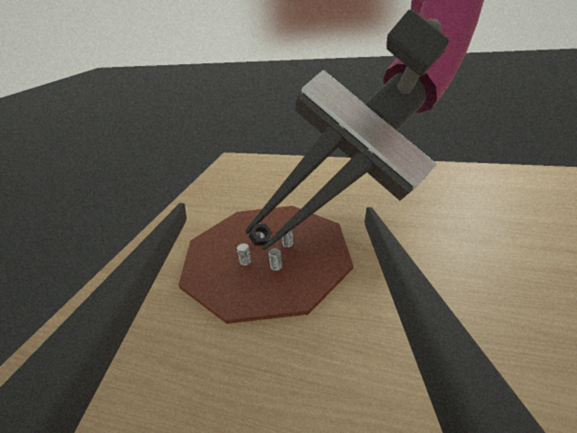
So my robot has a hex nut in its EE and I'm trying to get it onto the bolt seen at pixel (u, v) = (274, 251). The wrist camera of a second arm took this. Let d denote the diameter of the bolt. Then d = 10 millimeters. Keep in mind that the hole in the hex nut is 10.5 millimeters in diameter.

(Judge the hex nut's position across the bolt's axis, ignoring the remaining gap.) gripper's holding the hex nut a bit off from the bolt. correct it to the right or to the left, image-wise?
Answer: to the right
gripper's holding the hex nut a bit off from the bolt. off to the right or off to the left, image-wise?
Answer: to the left
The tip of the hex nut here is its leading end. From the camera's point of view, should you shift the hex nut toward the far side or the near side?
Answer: The near side
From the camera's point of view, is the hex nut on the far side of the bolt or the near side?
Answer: The far side
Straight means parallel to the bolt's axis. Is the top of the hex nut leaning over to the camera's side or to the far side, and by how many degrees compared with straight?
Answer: To the camera's side, 27 degrees.
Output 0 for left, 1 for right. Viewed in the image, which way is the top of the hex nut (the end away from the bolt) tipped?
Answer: 1
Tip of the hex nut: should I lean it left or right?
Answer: Right.
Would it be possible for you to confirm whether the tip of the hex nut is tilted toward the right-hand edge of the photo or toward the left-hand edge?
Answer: It is tilted toward the left-hand edge.
